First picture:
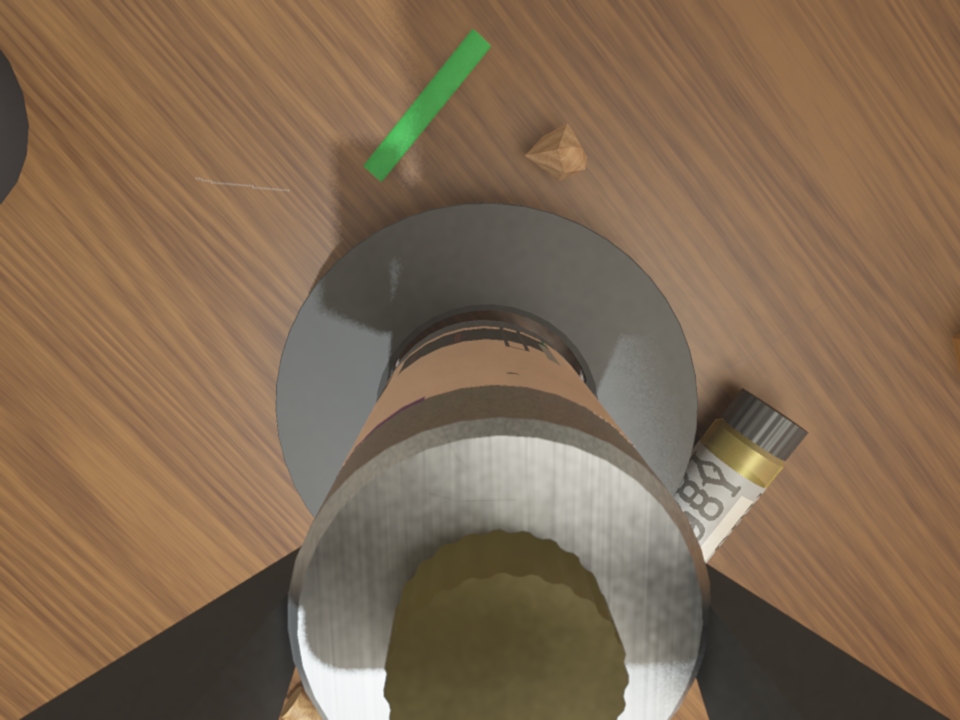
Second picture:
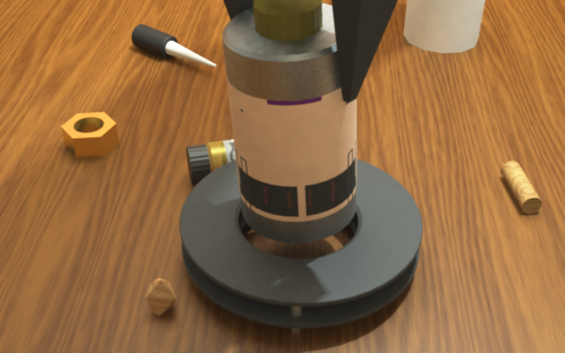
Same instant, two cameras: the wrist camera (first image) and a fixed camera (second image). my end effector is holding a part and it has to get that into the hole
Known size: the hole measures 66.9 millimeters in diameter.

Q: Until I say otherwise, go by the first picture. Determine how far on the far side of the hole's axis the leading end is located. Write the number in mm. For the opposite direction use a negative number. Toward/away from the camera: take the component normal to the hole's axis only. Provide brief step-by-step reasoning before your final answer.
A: The first picture: leading end at [483, 420], hole at [487, 414]
The second picture: leading end at [299, 207], hole at [298, 216]
Let g be the gap along the axis, d the offset away from the first picture's camera, and s the offset to the right in the first picture
s ≈ -1.1 mm
In the first picture it looks 1.6 mm out along the axis: 0.32 g + 0.95 d + 0.01 s = 1.6
In the second picture it looks 4.7 mm out along the axis: 0.78 g + 0.45 d + 0.44 s = 4.7
Solving: g = 7.0 mm, d = -0.7 mm
=> -0.7

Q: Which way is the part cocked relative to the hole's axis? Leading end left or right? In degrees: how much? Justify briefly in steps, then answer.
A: Leading end at [483, 420]
50 mm back along its center line: [488, 480]
If it were straight, that would be at [479, 490]
The difference has a component of 8.8 px right
At about 4.32 px/mm, that's 8.8 / 4.32 = 2.0 mm
Its tail end leans asin(2.0 / 50) = 2° that way, so its leading end points left
=> left, 2 deg

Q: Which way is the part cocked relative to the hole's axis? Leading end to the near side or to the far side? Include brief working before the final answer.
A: Leading end at [483, 420]
50 mm back along its center line: [488, 480]
If it were straight, that would be at [479, 490]
The difference has a component of 10.2 px to the near side
At about 3.99 px/mm, that's 10.2 / 3.99 = 2.6 mm
Its tail end leans asin(2.6 / 50) = 3° that way, so its leading end points to the far side
=> far side

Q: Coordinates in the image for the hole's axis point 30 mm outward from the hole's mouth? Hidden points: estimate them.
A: [485, 450]

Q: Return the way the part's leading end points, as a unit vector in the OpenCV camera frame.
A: [-0.03, -0.19, 0.98]

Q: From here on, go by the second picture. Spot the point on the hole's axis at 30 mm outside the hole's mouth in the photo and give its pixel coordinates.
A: [299, 172]

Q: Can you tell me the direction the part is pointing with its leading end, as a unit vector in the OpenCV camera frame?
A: [0.06, 0.80, 0.60]

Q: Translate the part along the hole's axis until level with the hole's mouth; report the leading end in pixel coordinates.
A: [298, 217]

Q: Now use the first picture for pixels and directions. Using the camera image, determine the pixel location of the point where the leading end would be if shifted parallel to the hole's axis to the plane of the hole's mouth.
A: [483, 412]
